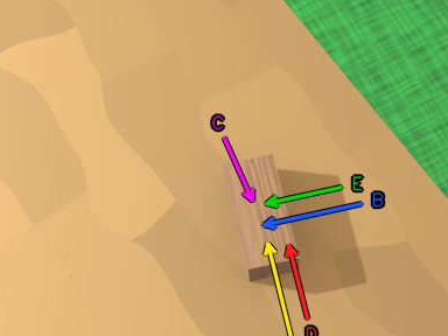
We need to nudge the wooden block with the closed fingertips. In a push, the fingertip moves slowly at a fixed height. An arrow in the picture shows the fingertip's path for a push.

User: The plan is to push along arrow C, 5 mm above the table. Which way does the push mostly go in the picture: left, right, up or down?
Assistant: down

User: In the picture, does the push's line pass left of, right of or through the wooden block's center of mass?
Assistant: Through it

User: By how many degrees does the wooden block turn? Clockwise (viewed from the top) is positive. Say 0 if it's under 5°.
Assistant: 0
